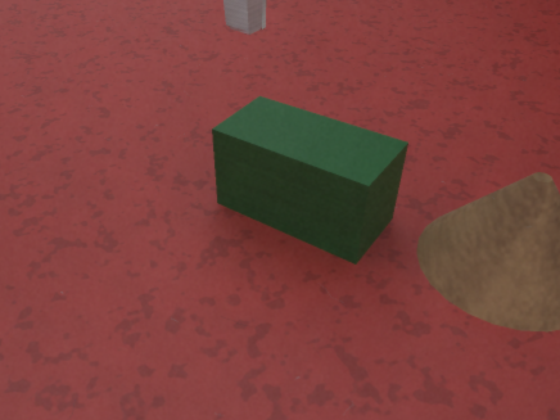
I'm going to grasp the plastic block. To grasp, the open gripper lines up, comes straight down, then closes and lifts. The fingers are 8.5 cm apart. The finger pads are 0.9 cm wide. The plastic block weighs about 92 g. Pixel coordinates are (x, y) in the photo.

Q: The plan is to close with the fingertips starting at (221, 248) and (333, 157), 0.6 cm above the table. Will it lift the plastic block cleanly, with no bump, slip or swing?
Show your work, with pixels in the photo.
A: Way in: clear.
The fingers overlap it by 3.4 cm from their tips.
Width at the pads: 3.5 cm
Once gripped, the pads press on it head-on.
Weight: about 92 g
Center of mass: (305, 175), 0.8 cm horizontally from the middle of where it's gripped
The pads can hold that.
Answer: Yes
